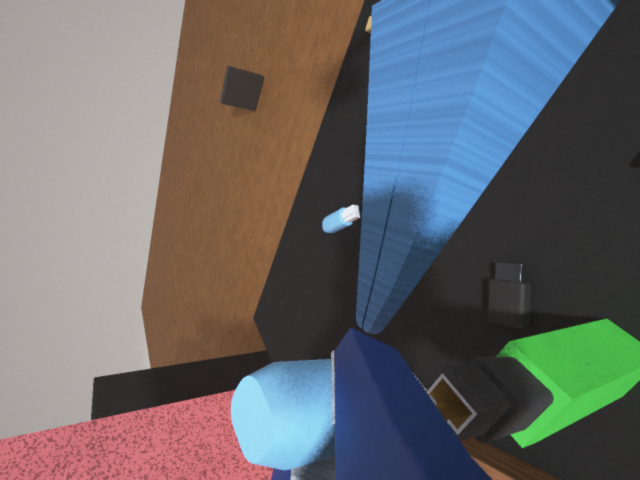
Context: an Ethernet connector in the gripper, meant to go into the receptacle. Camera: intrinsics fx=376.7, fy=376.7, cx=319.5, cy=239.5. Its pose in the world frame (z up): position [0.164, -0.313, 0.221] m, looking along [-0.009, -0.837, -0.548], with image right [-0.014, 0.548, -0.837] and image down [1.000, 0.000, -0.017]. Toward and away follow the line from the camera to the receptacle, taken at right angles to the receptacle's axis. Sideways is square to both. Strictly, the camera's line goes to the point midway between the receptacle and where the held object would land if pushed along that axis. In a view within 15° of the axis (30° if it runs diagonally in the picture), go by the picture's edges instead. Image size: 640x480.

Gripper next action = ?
Shift the Ethernet connector 4.0 mm toward the bottom of the picture and 1.8 mm further from the camera. Then guide it straight in.

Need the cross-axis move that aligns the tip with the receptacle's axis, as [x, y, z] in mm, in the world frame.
[4.3, 0.0, 0.8]

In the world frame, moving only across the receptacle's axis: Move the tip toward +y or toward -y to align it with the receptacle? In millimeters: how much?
0.0 mm

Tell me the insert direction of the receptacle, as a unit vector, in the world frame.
[0.17, -0.11, -0.98]

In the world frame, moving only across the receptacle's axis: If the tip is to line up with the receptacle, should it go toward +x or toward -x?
+x

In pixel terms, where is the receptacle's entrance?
(449, 403)

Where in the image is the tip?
(413, 391)

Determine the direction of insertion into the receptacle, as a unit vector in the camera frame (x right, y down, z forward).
[0.75, 0.19, 0.63]

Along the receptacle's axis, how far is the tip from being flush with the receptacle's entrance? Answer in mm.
17.9 mm

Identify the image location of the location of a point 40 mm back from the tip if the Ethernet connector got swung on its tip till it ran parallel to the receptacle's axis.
(286, 405)

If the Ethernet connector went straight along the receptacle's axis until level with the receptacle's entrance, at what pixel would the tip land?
(451, 387)
